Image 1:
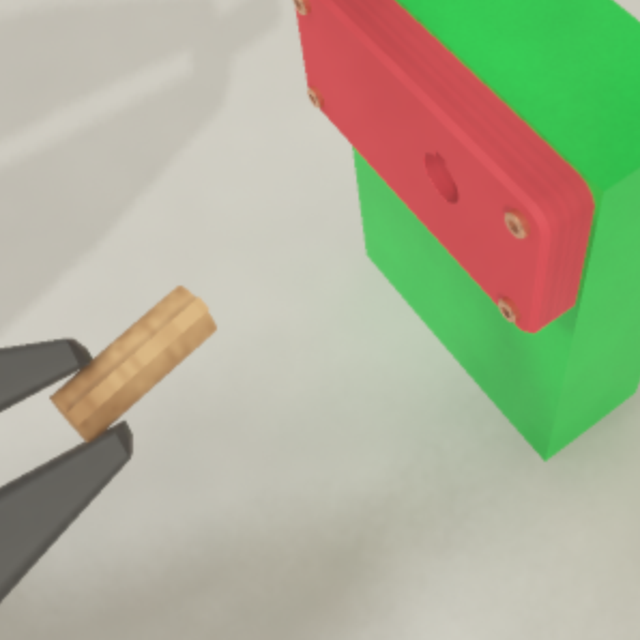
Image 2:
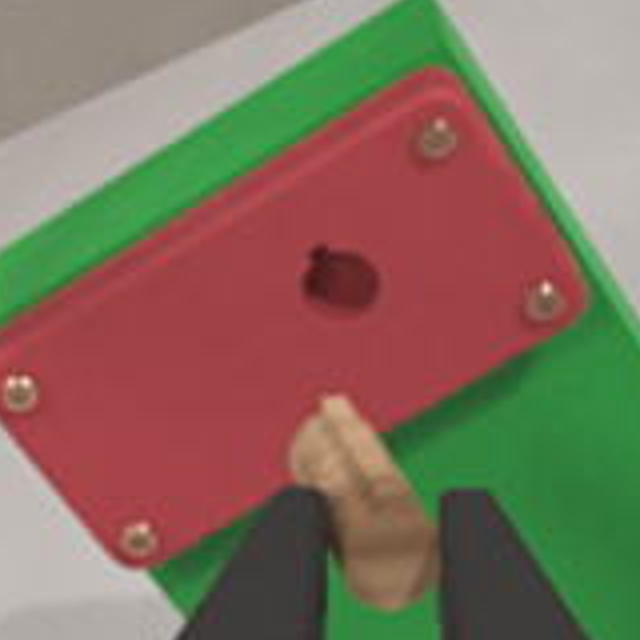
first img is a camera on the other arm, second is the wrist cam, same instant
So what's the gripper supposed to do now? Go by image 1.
Tilt the grasped piece's back end 9° toward the top of the picture and 9° further from the camera, pivoting on its tip. Turn it 32° anticlockwise, as seen from its back end. Shift the grasped piece 2.4 mm toward the bottom of the picture and 2.3 mm further from the camera. Then push it straight in.
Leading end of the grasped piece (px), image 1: (197, 308)
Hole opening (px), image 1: (440, 178)
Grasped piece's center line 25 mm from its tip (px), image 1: (74, 416)
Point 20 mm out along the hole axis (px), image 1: (340, 239)
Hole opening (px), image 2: (340, 287)
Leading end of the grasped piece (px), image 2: (334, 454)
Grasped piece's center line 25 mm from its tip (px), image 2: (391, 555)
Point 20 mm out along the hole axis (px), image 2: (347, 359)
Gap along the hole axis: 45.5 mm
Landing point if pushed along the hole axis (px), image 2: (321, 270)
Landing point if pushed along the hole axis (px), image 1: (437, 163)
